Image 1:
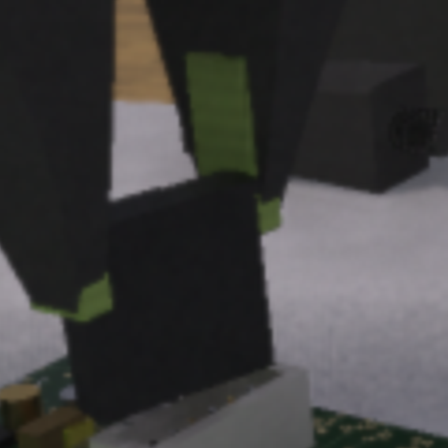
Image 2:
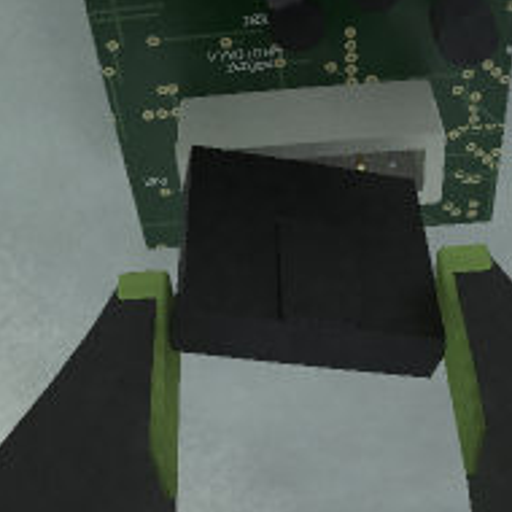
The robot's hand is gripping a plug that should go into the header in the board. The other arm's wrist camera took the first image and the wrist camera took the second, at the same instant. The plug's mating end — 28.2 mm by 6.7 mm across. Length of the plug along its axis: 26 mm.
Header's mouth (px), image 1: (201, 403)
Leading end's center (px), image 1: (178, 389)
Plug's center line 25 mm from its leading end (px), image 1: (151, 206)
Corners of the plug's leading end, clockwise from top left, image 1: (78, 412), (249, 353), (275, 365), (102, 426)
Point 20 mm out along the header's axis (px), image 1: (183, 260)
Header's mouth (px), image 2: (313, 179)
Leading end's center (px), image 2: (299, 180)
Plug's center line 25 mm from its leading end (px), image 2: (310, 340)
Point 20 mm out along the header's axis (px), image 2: (325, 299)
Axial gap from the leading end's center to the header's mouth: 2.4 mm
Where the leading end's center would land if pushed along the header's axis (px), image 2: (298, 167)
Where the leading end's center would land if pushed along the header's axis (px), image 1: (180, 405)

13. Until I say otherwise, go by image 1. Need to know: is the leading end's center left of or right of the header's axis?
Left

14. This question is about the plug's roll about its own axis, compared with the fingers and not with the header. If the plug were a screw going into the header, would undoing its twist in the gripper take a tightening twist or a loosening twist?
It would take a loosening twist of 17 degrees.

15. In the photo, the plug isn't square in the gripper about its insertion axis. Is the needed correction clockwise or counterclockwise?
Counterclockwise

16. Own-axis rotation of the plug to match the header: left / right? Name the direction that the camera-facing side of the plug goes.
Right
